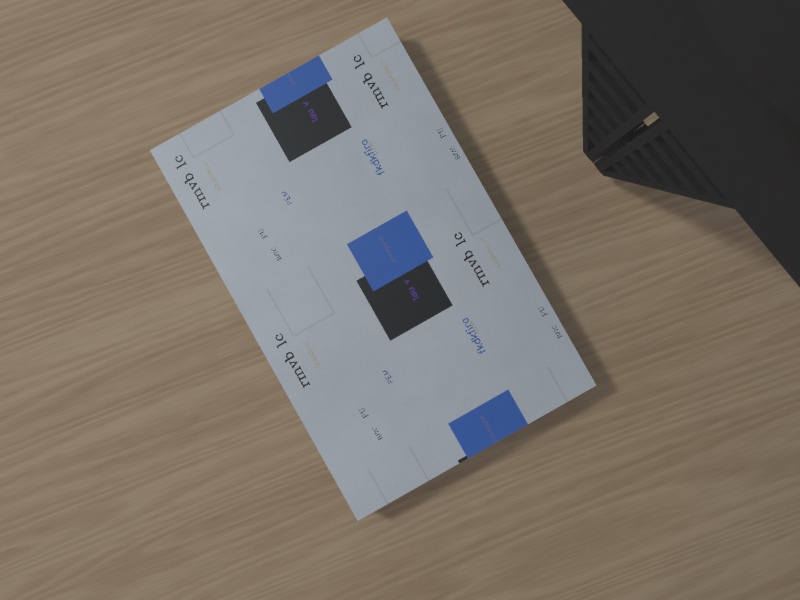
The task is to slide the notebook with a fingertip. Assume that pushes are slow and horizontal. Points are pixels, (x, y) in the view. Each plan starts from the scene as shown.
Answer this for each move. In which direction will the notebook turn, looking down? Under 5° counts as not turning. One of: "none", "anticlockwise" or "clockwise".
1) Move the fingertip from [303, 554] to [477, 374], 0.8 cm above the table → anticlockwise
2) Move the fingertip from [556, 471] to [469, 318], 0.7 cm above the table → anticlockwise
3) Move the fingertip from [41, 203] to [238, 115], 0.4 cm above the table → clockwise
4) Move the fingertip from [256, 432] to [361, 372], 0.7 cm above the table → anticlockwise
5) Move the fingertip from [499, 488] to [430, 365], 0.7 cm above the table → none
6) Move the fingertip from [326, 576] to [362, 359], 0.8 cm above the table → anticlockwise
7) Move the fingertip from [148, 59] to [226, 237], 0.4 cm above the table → anticlockwise
